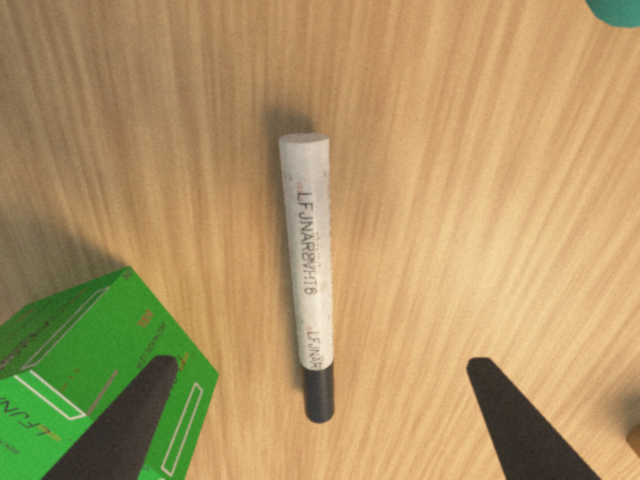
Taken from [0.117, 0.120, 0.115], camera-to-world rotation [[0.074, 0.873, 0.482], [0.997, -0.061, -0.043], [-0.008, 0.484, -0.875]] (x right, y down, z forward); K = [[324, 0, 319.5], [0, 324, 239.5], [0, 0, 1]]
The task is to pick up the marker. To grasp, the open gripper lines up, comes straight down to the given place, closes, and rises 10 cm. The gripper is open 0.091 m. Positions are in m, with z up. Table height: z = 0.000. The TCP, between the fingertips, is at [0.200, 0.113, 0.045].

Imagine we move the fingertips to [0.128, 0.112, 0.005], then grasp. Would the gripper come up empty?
Yes.

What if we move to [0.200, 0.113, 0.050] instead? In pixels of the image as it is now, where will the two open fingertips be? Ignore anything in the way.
[170, 377] and [474, 379]

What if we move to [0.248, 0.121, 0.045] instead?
[233, 448] and [469, 450]

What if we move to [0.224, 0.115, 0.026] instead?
[217, 366] and [444, 367]
